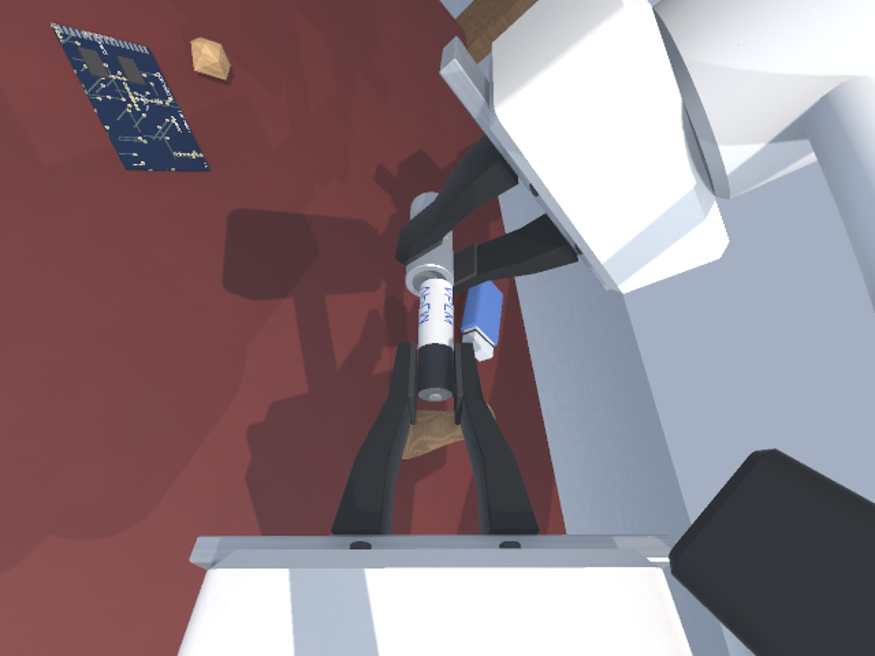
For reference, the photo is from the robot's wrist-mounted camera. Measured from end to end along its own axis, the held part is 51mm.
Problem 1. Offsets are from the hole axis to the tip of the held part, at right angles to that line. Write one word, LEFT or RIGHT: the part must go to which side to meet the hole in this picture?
LEFT
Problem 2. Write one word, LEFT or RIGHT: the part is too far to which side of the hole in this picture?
RIGHT
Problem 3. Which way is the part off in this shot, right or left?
It's off to the right.
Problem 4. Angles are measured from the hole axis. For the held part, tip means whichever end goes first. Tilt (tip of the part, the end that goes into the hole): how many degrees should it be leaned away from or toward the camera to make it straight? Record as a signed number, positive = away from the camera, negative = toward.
6°
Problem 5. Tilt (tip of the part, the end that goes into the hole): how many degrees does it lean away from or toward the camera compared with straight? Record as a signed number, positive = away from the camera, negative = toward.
-6°
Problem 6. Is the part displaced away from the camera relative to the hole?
No
